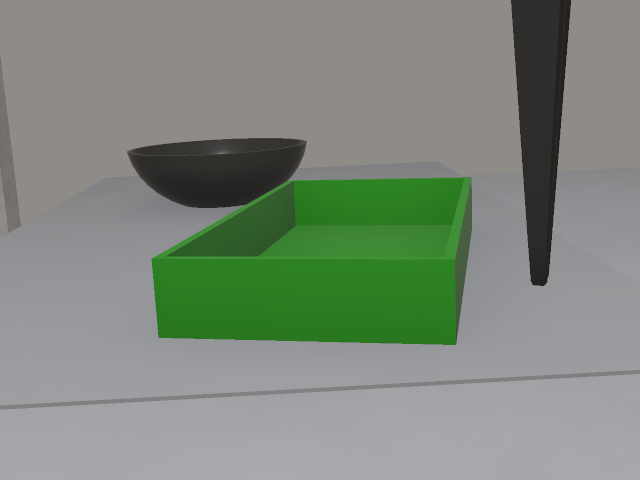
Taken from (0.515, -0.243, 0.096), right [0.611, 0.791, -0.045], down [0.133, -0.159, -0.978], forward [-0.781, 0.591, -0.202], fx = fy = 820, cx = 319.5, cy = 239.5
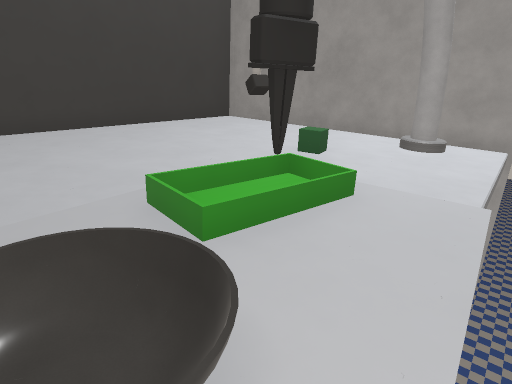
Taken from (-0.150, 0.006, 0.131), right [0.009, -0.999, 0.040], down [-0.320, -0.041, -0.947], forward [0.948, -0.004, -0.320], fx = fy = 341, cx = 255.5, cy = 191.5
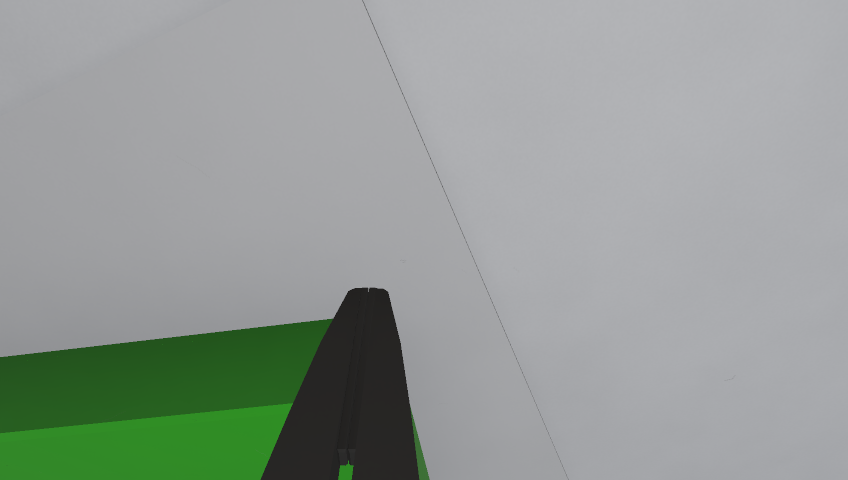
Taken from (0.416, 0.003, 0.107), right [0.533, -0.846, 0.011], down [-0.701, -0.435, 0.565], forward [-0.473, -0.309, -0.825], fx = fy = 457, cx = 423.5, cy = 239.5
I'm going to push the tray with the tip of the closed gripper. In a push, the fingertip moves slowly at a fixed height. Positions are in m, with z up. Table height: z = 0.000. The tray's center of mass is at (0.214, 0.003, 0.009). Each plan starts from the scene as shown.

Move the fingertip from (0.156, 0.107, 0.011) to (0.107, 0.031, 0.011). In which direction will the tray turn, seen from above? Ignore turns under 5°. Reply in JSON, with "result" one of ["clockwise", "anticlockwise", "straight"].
{"result": "anticlockwise"}

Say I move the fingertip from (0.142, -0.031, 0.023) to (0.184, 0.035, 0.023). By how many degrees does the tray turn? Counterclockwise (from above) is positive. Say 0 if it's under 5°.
-27

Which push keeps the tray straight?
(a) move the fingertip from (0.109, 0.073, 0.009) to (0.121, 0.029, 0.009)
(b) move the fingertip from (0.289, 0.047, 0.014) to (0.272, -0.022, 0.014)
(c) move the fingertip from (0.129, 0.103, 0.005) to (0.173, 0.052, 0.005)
(c)
